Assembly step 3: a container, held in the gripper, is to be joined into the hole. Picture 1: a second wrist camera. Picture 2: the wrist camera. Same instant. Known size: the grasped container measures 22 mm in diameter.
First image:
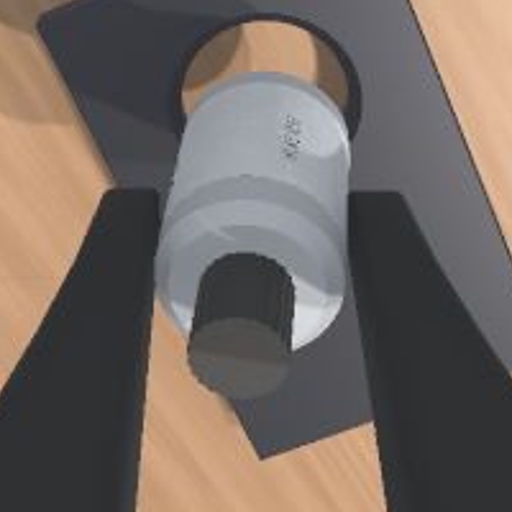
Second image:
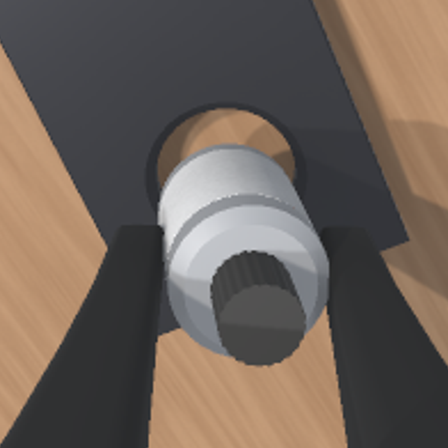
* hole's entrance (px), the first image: x=265, y=105
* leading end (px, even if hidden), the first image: x=267, y=136
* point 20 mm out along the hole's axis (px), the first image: x=268, y=164
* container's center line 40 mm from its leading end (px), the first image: x=243, y=317
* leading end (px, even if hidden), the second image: x=226, y=206
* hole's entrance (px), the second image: x=226, y=179
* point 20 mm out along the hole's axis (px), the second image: x=226, y=230
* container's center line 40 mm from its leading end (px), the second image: x=255, y=303
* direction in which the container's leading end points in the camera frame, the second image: [-0.08, -0.30, 0.95]
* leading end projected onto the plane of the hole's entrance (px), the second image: x=226, y=179
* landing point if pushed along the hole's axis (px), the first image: x=265, y=105
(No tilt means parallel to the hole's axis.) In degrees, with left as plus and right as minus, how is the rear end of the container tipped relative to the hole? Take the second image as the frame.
-5°
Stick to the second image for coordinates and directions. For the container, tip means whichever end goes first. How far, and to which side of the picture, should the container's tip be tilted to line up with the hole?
5° to the right
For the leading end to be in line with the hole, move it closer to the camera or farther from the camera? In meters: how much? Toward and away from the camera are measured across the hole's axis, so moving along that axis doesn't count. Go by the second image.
0.0000 m
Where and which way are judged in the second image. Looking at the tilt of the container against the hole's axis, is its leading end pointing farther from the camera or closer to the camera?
farther
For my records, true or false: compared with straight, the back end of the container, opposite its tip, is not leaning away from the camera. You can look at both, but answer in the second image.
True
